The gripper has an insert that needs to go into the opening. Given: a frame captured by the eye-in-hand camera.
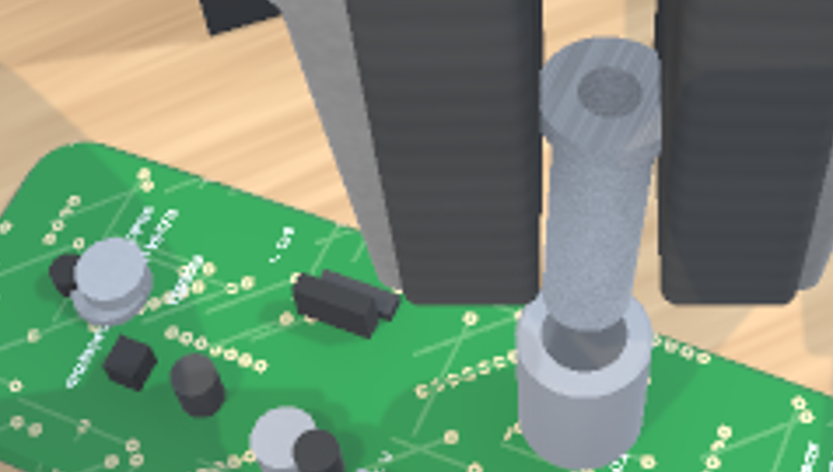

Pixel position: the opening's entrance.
[584, 333]
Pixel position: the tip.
[586, 292]
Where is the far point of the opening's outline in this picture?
[586, 296]
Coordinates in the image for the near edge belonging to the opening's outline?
[582, 371]
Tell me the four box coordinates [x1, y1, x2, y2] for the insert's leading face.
[542, 254, 631, 331]
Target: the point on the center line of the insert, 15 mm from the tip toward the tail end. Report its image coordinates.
[599, 180]
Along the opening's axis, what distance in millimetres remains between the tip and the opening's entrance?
8 mm
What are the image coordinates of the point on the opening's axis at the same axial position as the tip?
[586, 283]
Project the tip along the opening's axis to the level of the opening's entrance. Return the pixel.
[584, 342]
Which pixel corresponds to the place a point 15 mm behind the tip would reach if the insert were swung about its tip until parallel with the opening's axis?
[591, 181]
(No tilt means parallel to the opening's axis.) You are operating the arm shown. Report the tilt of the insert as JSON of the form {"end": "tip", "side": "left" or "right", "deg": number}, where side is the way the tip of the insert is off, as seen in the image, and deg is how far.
{"end": "tip", "side": "left", "deg": 2}
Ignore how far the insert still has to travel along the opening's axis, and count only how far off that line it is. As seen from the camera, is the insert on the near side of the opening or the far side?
near
